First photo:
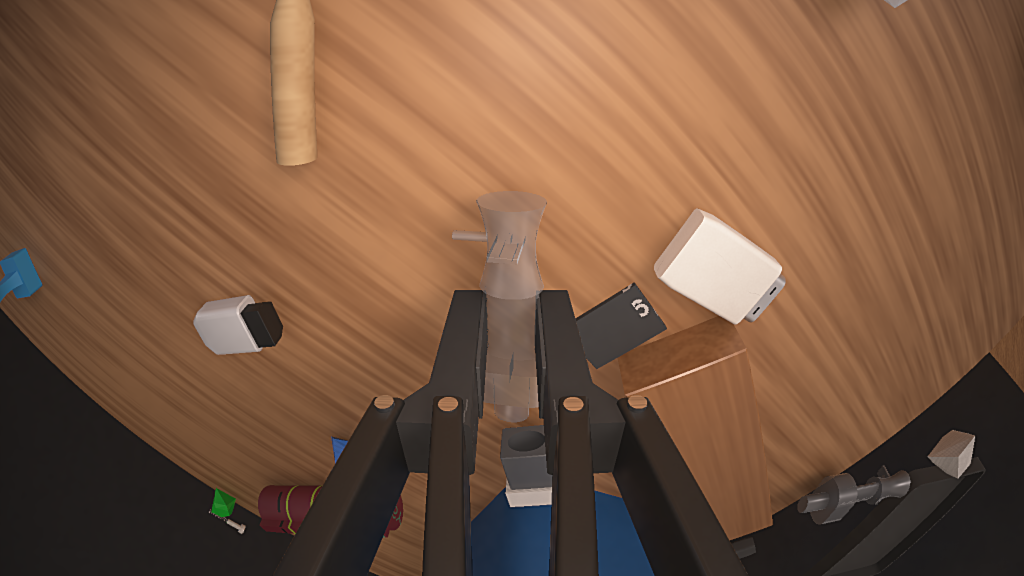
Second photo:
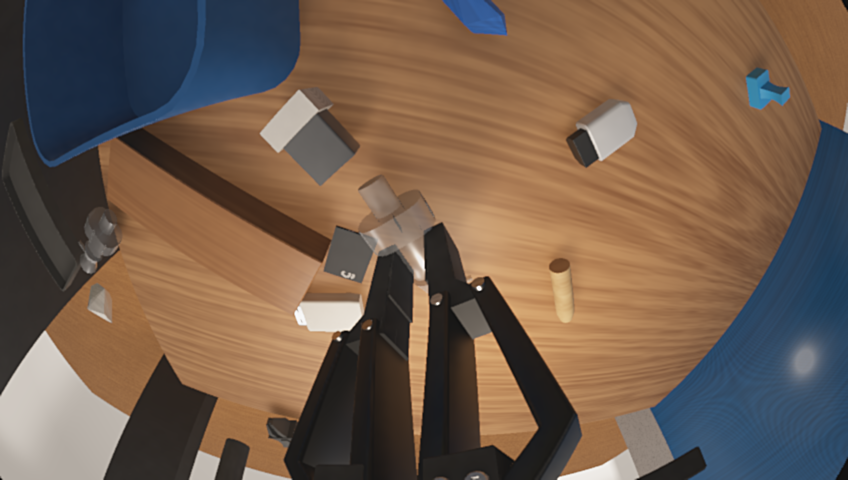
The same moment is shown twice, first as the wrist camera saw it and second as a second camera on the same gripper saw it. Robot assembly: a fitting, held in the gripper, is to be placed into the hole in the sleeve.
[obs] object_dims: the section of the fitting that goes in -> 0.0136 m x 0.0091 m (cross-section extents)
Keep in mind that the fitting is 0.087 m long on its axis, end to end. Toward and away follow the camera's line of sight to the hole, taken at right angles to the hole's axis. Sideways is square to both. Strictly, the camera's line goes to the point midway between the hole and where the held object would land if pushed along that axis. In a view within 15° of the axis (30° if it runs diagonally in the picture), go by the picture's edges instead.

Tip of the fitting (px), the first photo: x=511, y=414
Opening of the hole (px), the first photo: x=526, y=440
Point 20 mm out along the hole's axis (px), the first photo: x=518, y=407
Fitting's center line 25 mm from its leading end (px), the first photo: x=511, y=366
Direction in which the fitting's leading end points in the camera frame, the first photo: [0.00, 0.85, 0.52]
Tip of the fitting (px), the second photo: x=369, y=182
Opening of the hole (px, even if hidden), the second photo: x=341, y=165
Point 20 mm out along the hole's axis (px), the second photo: x=371, y=197
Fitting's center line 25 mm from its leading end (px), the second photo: x=398, y=224
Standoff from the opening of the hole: 14.6 mm
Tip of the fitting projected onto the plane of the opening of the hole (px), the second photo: x=347, y=158
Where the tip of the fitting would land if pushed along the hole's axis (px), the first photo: x=517, y=437
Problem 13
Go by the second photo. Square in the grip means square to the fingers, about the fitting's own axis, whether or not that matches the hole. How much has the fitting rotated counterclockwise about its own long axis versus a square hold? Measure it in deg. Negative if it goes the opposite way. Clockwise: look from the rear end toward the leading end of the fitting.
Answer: -9.8
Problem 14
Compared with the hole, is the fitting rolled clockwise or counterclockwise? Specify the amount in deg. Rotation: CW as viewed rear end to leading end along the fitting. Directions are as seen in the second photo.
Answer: Clockwise, 7.0 deg
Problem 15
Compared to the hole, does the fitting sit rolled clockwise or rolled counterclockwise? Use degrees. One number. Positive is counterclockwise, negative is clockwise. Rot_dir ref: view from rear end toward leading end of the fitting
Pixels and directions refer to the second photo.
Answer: -7.0
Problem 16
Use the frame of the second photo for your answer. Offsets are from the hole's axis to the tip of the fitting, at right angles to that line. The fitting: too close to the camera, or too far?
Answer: Too far
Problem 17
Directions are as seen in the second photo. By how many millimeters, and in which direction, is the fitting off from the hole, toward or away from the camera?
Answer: 0.9 mm away from the camera
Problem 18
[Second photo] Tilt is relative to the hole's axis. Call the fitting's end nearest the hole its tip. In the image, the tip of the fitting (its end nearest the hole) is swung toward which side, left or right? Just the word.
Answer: right
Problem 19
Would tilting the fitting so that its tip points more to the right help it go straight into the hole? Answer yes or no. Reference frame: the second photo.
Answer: no
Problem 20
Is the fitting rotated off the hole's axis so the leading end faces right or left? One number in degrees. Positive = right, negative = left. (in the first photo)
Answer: -10.0
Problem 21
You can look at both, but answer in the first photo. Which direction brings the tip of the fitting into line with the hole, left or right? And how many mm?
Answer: Right, 3.0 mm
